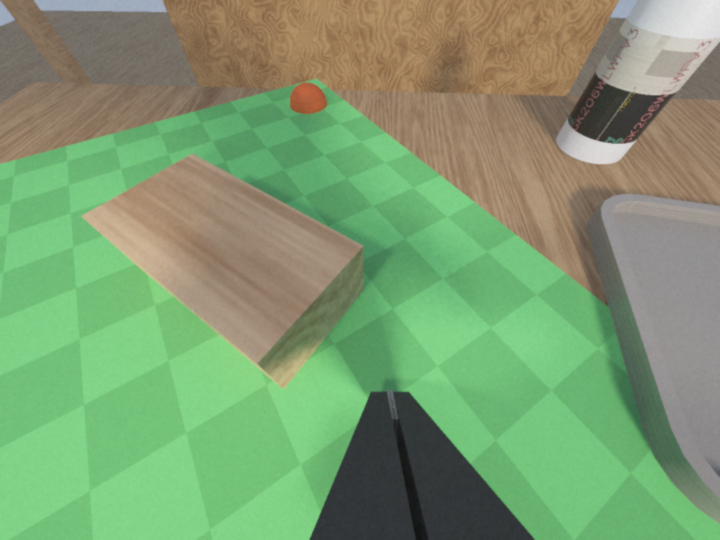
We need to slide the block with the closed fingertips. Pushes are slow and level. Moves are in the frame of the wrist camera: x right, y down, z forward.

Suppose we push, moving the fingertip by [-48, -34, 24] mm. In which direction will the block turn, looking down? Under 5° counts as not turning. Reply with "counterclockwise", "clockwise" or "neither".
neither

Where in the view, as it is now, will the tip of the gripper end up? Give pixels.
[278, 304]
